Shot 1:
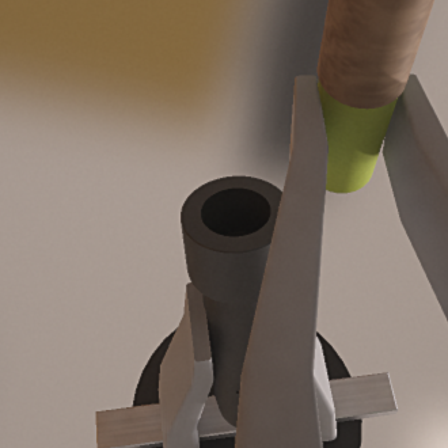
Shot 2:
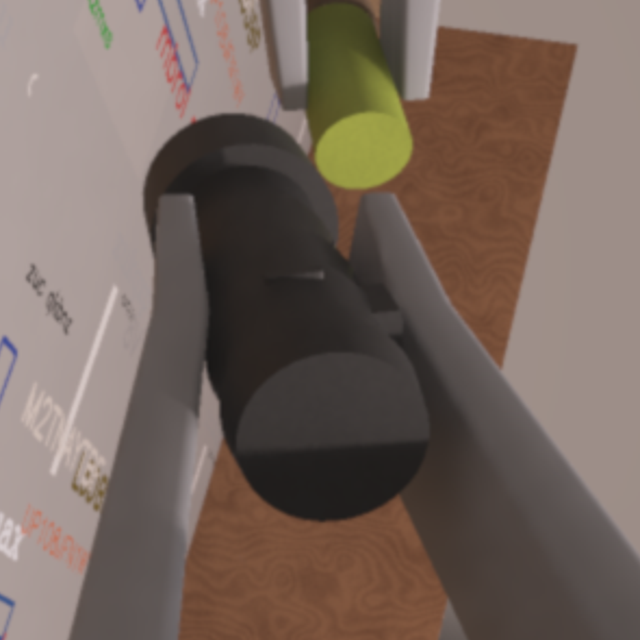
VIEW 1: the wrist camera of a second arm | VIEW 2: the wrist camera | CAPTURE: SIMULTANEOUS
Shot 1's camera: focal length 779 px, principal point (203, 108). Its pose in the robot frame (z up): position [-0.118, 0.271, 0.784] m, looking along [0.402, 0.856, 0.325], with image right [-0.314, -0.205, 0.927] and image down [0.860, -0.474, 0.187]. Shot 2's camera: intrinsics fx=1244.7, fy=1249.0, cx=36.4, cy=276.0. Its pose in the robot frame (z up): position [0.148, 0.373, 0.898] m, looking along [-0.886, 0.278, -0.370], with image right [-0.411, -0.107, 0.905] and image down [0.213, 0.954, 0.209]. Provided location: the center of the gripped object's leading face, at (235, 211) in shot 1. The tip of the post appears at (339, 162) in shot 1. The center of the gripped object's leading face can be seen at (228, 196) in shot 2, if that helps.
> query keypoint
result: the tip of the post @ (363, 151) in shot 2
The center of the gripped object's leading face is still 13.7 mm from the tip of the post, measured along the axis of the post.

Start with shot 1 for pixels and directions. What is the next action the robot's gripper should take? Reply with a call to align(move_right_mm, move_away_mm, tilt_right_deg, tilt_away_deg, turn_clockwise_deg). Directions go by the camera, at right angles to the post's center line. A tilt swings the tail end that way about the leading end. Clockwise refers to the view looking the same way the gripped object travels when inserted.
align(20.9, 8.7, -7, 20, 0)
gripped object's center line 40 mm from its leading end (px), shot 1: (244, 325)
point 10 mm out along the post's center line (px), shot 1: (333, 184)
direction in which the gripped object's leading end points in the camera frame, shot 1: [-0.08, -0.81, -0.58]
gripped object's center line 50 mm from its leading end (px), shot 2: (288, 337)
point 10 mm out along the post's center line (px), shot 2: (374, 191)
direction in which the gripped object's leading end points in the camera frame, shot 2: [0.01, -0.37, 0.93]
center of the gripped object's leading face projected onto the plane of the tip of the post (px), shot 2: (220, 140)
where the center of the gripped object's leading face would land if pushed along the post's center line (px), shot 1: (236, 182)

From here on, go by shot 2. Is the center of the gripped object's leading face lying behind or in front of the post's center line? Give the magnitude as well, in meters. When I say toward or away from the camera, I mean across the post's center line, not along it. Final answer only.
in front, 0.0082 m

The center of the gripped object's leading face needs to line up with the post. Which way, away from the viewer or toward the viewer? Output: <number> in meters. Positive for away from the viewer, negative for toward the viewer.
0.0082
